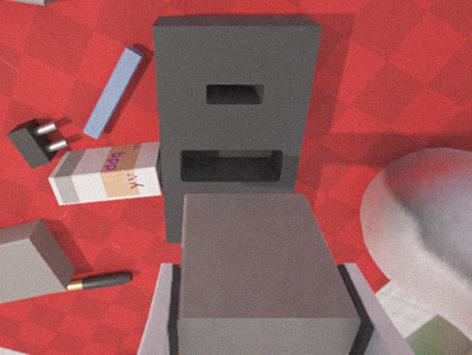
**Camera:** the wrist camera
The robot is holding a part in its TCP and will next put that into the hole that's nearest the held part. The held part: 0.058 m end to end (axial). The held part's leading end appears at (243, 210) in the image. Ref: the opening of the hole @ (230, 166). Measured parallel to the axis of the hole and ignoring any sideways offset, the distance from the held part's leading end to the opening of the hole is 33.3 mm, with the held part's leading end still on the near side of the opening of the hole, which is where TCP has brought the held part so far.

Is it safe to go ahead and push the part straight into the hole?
Not yet. Shift the part 2.8 mm left and 2.6 mm closer to the camera. Then slide it straight in.

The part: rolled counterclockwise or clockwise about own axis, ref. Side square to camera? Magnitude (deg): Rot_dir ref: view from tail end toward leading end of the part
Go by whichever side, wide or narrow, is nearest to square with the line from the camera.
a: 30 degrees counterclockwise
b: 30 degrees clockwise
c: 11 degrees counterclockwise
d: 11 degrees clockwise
d

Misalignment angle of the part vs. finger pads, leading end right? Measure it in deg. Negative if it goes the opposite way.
0

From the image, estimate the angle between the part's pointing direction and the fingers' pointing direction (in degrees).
0

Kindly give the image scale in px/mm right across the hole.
1.8

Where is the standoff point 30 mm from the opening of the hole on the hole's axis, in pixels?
(236, 202)

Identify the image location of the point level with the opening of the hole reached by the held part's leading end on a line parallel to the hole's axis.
(236, 169)

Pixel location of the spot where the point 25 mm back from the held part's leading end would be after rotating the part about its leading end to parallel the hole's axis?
(251, 253)

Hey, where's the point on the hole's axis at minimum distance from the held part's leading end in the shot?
(237, 206)
